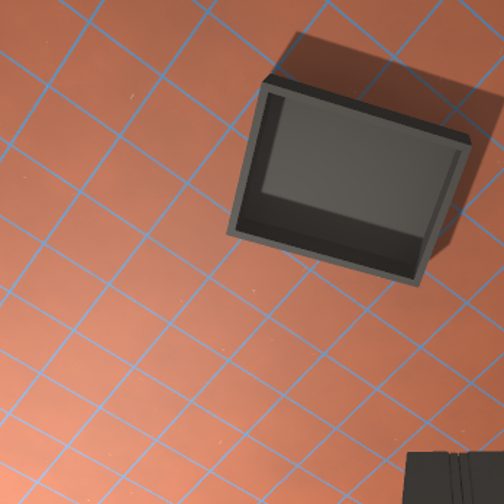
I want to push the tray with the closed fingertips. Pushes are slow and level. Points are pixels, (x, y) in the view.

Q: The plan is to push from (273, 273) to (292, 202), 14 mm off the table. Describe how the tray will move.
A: It slides, and turns clockwise by about 15° (seen from above).
